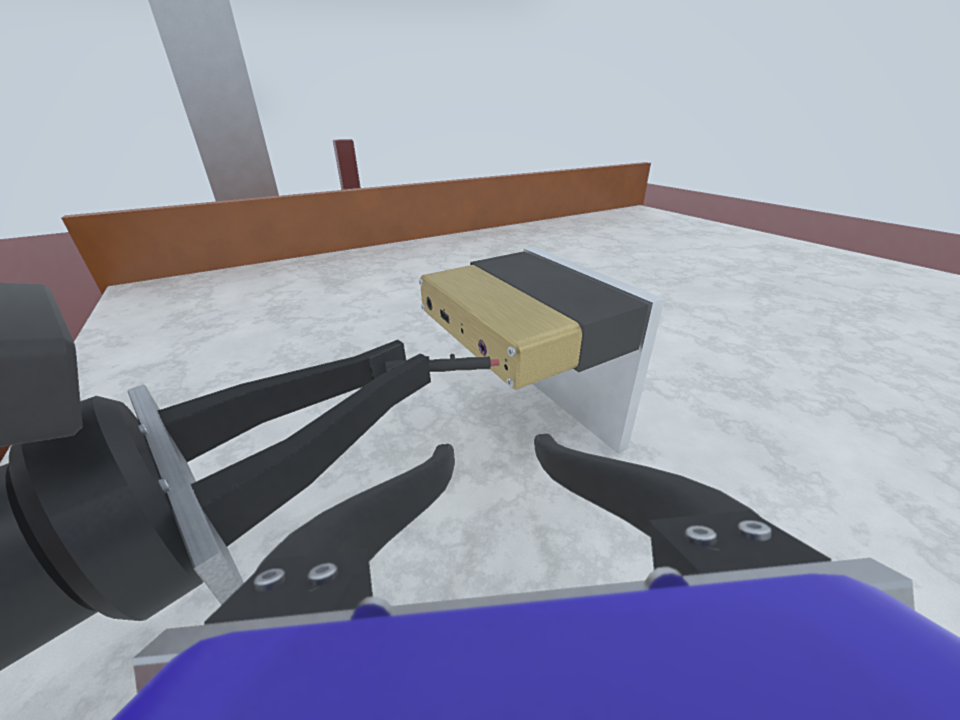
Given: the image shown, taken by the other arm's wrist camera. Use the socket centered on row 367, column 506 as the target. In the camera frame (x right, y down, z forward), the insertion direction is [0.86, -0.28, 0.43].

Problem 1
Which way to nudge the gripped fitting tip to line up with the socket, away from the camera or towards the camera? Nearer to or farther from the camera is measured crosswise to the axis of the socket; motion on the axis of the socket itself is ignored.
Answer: away

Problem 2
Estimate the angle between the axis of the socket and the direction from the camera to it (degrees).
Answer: 61.5

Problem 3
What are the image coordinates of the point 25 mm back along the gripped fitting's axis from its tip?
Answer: (447, 364)

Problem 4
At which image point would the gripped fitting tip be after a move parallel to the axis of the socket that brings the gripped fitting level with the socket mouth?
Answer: (526, 353)

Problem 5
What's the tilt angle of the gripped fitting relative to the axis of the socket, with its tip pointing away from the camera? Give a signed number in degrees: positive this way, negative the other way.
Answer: -15.4

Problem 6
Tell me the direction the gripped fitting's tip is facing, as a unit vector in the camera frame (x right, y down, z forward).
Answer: [0.99, -0.05, 0.16]

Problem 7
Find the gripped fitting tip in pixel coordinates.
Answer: (498, 362)

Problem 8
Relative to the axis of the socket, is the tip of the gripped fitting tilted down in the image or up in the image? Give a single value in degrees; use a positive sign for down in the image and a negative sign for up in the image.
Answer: 15.4

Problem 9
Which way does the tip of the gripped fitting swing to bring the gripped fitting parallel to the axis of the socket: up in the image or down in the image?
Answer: up

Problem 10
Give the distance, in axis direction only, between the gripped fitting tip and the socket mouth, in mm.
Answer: 17
